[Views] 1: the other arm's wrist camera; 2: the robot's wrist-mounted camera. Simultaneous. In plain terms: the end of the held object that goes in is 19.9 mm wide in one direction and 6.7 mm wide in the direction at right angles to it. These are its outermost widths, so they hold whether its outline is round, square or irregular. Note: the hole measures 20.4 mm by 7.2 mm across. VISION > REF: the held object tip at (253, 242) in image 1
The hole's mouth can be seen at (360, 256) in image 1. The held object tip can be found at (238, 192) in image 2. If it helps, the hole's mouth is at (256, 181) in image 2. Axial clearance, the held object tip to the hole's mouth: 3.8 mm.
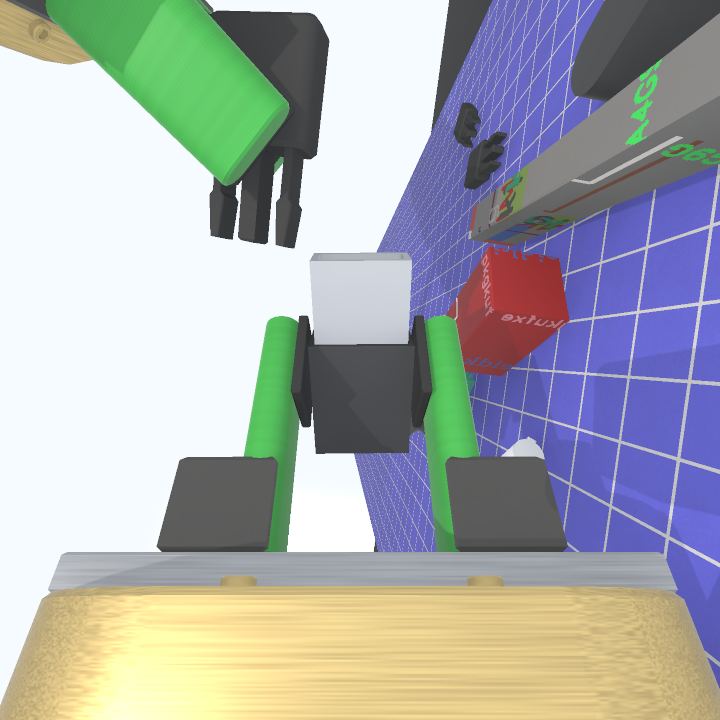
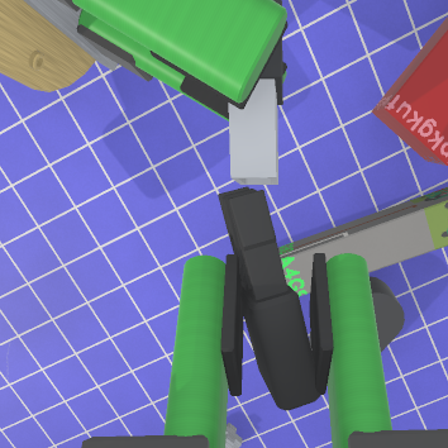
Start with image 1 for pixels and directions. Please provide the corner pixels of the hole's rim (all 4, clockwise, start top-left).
(319, 254), (401, 253), (405, 259), (316, 259)
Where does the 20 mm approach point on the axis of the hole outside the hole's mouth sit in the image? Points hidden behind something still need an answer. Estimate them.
(359, 162)
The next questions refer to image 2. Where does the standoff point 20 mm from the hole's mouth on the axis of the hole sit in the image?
(258, 263)
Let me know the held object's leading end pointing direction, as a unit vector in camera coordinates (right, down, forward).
[-0.23, -0.92, -0.31]
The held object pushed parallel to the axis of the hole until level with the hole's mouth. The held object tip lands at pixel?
(238, 172)
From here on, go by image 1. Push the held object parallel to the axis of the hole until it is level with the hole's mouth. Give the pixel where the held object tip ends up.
(255, 259)
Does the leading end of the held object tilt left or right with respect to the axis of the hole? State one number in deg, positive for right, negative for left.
-10.3
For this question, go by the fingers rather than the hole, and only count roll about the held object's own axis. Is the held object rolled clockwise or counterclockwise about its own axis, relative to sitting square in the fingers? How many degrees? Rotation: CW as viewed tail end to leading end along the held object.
13.2° clockwise
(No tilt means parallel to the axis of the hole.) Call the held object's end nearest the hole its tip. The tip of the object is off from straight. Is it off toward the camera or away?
toward
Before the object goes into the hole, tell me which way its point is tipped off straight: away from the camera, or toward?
Toward
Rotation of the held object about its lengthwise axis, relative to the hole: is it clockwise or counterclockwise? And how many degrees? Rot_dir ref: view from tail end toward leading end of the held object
13.8° clockwise
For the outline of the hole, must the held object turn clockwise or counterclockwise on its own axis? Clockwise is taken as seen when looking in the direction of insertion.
counterclockwise
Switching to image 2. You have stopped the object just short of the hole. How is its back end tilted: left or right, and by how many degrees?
Right, 13.1°
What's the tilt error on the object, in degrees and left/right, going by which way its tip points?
13.1° left
